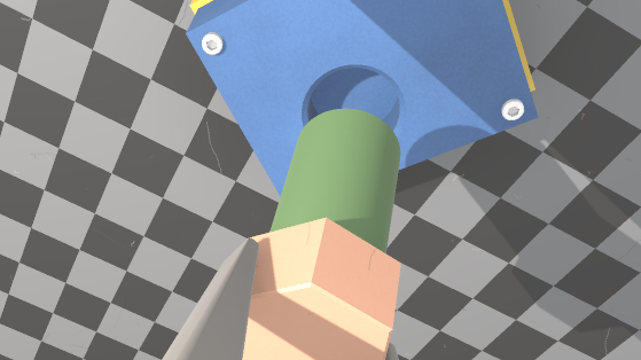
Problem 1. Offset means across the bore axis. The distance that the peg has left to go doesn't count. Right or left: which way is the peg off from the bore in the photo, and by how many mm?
Left, 1 mm
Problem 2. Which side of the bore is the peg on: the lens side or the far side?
the lens side
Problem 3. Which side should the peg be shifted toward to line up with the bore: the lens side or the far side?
the far side
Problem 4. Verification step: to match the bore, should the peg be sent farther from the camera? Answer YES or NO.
YES
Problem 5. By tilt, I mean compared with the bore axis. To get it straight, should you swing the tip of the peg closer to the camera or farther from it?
farther
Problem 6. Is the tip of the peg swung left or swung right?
It's swung right.
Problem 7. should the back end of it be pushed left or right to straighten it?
right
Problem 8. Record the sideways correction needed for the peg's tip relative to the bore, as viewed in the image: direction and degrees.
Left, 6°
